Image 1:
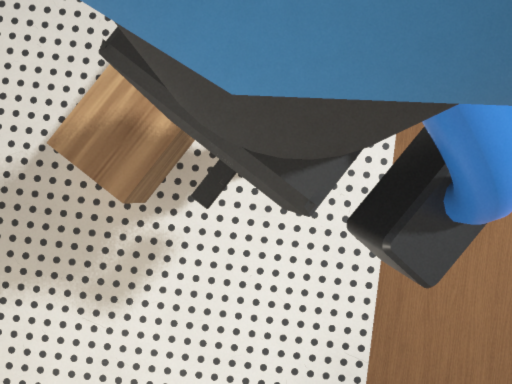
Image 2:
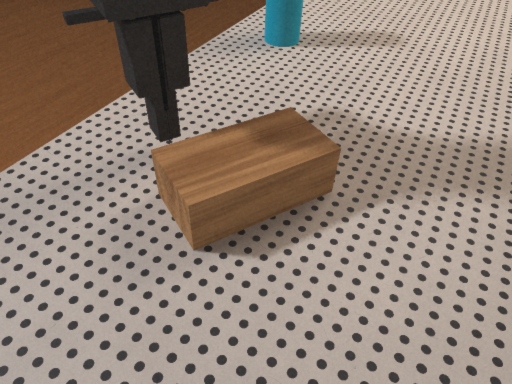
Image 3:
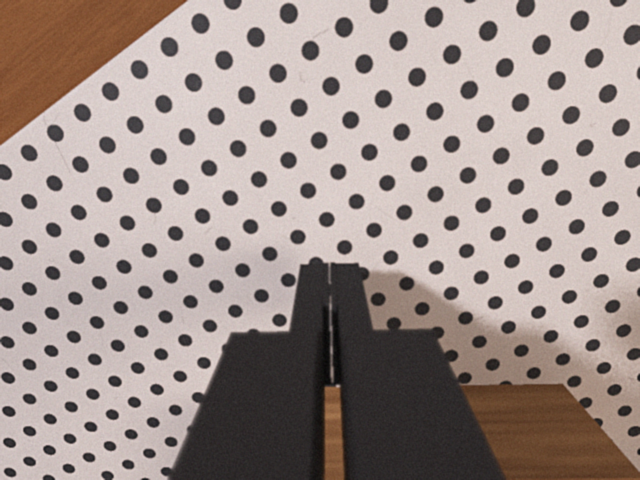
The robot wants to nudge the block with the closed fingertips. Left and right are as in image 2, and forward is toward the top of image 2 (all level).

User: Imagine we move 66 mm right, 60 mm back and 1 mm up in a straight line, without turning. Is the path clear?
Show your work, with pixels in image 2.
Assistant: Path of the gripper's tip: [165, 132] to [242, 181]
Height above the table: 18 mm to 19 mm
After 38 mm, a finger hits the block at [213, 155].
Answer: No
